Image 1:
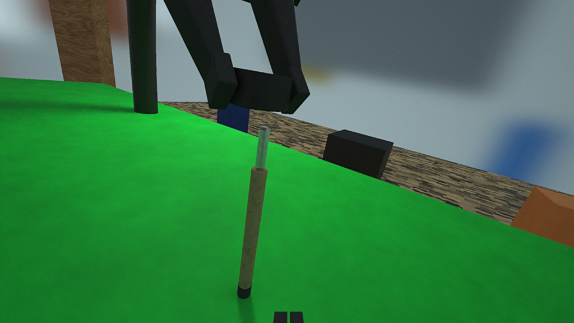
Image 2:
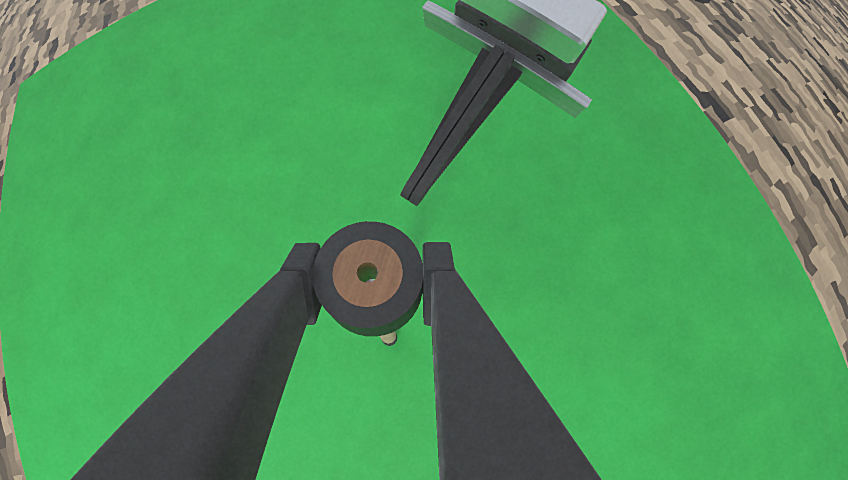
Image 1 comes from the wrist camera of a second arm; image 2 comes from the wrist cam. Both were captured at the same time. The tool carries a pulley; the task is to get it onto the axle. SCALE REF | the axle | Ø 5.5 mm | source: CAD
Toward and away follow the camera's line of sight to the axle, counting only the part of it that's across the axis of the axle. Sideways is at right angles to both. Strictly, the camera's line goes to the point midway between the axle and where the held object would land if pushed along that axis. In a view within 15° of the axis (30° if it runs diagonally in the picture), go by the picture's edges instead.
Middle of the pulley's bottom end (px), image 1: (257, 105)
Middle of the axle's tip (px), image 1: (265, 126)
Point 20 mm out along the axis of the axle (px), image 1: (270, 86)
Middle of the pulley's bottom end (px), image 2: (372, 287)
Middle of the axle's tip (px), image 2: (366, 282)
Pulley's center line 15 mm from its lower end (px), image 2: (367, 273)
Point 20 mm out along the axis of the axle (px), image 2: (358, 263)
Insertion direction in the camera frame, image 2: [-0.01, 0.37, 0.93]
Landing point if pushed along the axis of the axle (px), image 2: (375, 295)
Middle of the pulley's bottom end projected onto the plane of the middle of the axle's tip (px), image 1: (255, 124)
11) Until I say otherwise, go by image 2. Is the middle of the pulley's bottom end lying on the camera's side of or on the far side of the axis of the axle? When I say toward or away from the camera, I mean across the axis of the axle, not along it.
Camera's side
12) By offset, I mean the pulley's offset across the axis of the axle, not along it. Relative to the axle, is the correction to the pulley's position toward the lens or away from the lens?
Away from the lens
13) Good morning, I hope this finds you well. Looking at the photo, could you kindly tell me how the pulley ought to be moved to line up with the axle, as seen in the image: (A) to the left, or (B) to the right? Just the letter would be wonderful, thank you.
A
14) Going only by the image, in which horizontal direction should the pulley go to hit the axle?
Leftward
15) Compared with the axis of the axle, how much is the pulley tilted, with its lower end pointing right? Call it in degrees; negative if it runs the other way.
0
